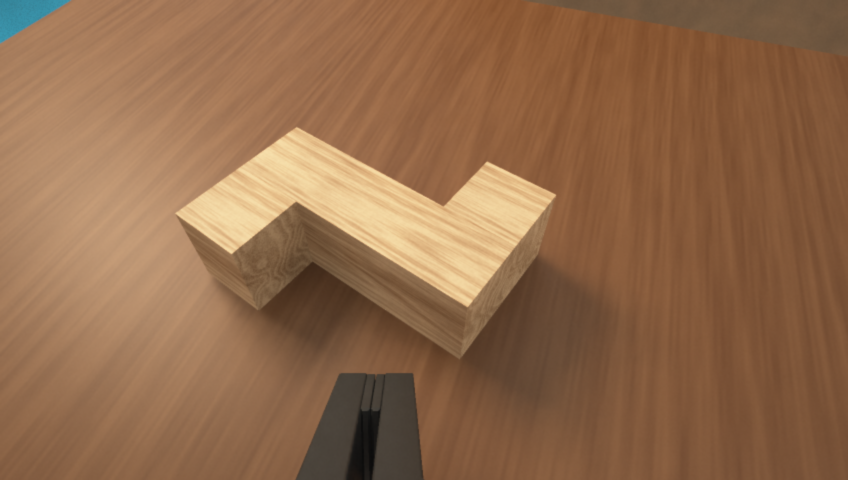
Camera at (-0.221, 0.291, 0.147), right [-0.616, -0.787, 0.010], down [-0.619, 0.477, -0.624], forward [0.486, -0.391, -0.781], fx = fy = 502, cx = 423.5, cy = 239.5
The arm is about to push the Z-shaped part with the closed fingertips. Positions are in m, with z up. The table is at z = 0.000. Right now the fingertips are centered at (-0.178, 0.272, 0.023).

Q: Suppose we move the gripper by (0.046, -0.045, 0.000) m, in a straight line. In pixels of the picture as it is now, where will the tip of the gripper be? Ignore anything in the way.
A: (409, 215)

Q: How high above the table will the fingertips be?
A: 0.023 m

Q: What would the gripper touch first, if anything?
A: The Z-shaped part

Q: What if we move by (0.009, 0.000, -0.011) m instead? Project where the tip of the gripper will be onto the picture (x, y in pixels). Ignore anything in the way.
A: (361, 397)

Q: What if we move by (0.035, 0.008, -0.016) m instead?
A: (294, 353)

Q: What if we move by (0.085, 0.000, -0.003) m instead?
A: (232, 213)

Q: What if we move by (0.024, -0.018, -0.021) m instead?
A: (384, 337)

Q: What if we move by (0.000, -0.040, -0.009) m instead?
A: (490, 337)
